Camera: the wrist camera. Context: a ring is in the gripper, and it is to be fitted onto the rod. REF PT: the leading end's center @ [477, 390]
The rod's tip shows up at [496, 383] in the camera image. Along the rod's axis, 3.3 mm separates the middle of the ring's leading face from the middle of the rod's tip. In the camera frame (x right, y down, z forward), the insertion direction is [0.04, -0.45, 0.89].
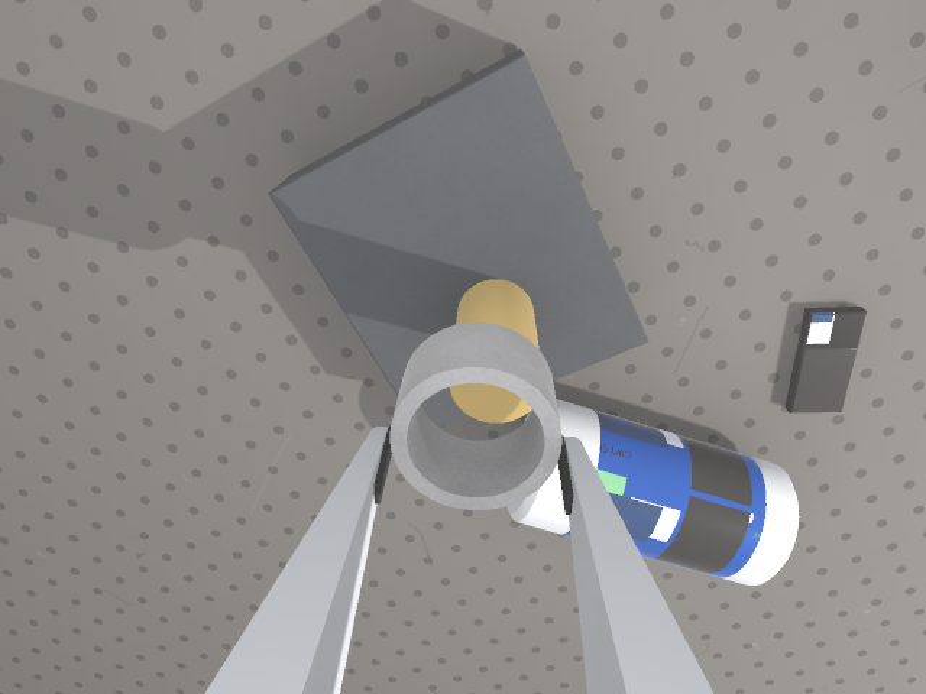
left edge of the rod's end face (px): [449, 382]
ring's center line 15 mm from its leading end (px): [476, 429]
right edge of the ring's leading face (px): [553, 391]
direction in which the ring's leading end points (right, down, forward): [0.04, -0.44, 0.90]
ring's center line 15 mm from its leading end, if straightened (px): [476, 430]
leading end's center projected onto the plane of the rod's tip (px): [478, 382]
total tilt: 1°
